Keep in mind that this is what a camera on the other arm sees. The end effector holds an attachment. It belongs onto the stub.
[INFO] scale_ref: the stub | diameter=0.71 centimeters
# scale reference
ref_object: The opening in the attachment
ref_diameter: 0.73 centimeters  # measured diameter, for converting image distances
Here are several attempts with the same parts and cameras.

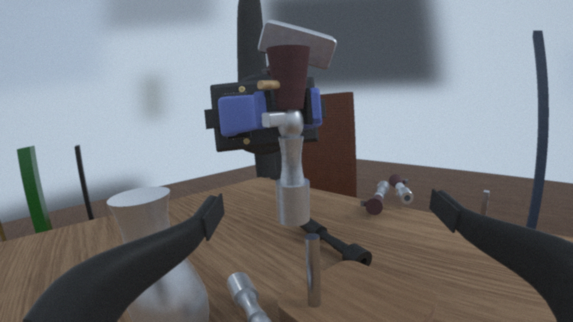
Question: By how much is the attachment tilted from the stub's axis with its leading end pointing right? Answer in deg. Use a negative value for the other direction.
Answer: -2
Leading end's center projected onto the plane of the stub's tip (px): [294, 236]
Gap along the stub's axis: 8.5 mm

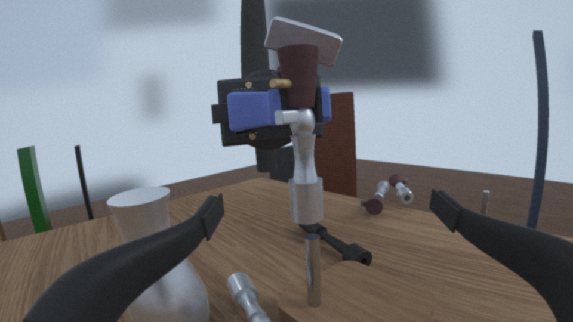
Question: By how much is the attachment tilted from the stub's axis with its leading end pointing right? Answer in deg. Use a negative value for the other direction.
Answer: 0
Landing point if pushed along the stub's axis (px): [308, 235]
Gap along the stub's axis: 8.7 mm

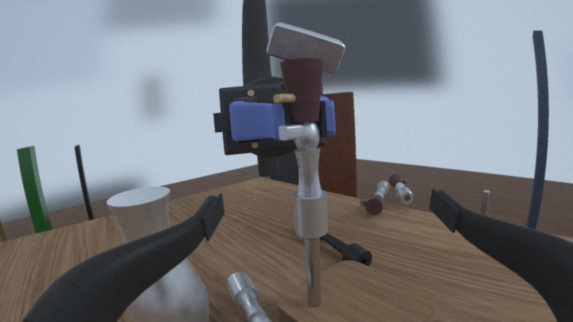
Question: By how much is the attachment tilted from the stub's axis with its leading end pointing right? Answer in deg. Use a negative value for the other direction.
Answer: 0
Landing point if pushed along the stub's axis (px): [311, 236]
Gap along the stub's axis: 2.7 mm

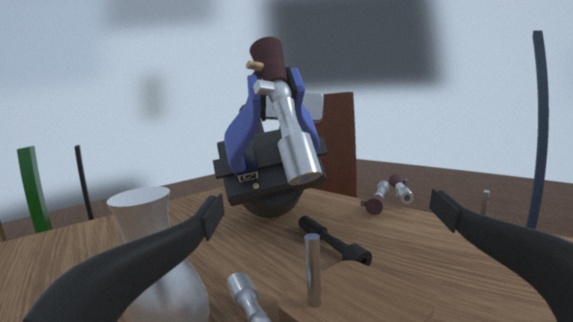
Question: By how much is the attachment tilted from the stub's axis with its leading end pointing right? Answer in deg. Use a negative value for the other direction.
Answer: 13
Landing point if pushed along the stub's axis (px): [308, 240]
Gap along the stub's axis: 28.7 mm

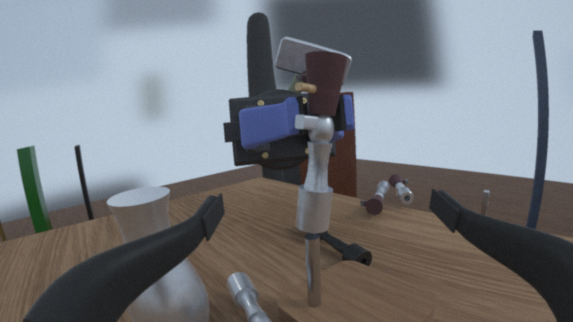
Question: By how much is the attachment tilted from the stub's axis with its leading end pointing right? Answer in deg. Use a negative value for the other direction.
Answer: -8
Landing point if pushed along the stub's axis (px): [312, 237]
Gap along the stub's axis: 5.6 mm

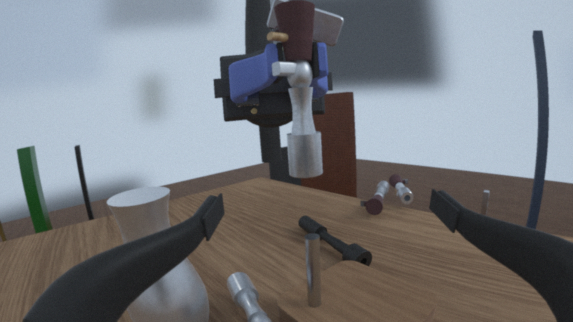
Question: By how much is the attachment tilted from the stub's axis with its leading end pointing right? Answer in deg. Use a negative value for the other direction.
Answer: 0
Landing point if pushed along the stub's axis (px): [309, 232]
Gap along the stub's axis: 29.0 mm
